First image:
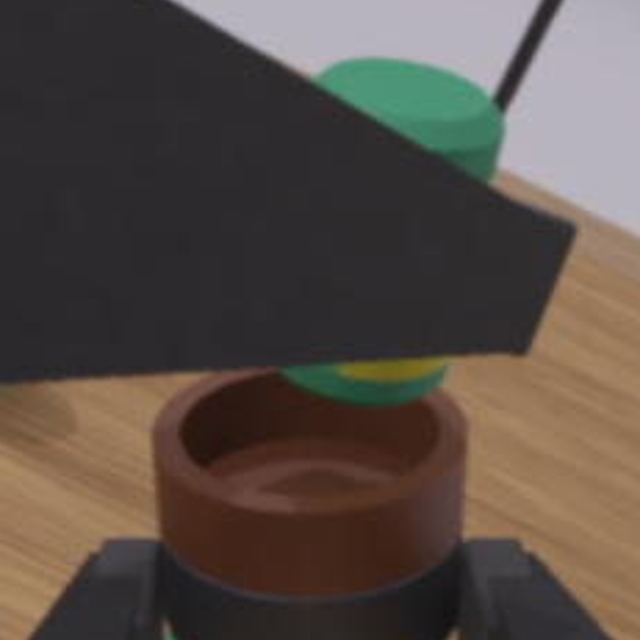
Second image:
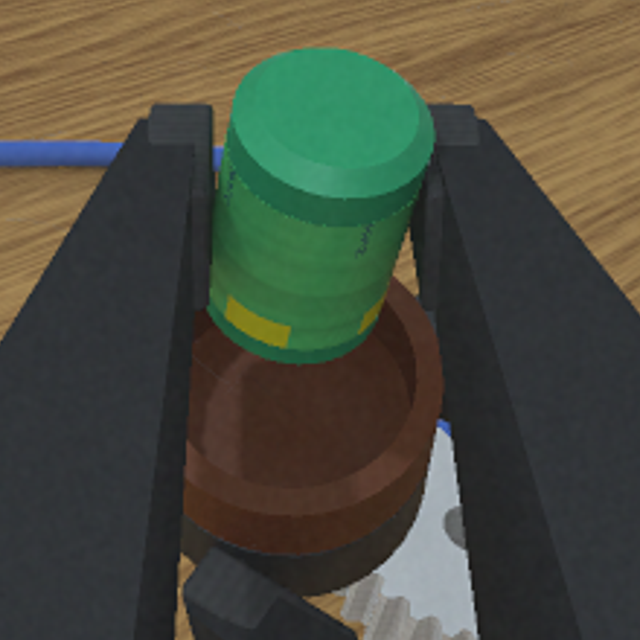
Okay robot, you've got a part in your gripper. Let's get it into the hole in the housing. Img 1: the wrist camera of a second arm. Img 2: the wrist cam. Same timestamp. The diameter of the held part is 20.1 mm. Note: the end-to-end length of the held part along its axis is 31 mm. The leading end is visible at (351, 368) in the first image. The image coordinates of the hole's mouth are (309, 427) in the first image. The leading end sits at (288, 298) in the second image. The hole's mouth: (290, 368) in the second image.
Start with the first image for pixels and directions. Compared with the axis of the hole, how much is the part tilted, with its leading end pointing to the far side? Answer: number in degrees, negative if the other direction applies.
+3
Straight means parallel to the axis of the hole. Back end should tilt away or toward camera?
away
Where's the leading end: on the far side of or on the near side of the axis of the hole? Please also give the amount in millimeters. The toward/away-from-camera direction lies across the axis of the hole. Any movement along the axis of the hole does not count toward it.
Far side, 3.7 mm
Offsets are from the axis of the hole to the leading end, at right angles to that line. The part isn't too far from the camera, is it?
Yes, it is.
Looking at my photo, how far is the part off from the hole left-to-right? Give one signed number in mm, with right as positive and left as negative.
+4.6 mm
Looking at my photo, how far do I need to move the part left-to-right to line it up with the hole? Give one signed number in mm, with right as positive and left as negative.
-4.6 mm
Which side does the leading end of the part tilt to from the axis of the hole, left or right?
Left
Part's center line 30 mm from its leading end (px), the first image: (405, 99)
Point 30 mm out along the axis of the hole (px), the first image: (306, 156)
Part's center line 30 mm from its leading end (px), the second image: (335, 113)
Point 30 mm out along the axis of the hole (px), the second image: (294, 217)
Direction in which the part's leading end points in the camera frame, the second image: [-0.14, 0.71, 0.69]
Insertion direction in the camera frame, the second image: [0.00, 0.64, 0.77]
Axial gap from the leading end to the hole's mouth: 5.2 mm
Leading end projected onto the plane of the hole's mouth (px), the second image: (287, 322)
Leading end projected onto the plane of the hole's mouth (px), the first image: (351, 410)
